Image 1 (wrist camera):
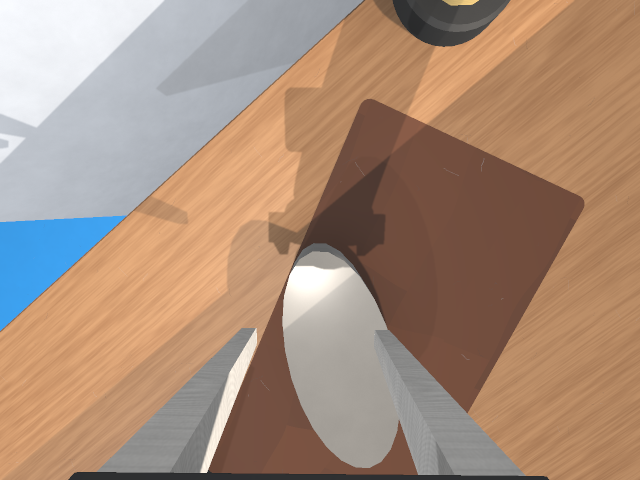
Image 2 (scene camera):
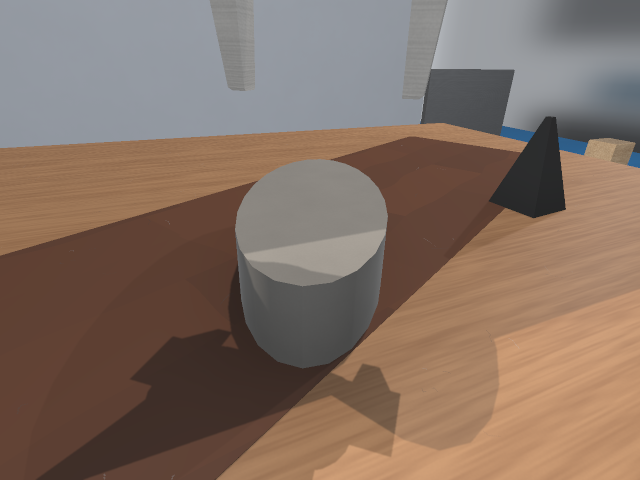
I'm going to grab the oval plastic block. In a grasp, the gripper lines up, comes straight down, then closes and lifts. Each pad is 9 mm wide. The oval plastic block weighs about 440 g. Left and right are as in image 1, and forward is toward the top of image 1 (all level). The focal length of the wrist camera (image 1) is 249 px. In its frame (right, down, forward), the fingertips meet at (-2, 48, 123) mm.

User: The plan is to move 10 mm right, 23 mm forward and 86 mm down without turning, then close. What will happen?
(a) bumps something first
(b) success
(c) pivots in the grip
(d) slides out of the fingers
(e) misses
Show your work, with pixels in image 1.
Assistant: Open fingertips: (293, 255) and (363, 256)
Their height above the table: 17 mm
Way in: clear.
The fingers overlap it by 23 mm from their tips.
They meet a corner or a slope.
That's too steep for friction to hold.
Answer: d
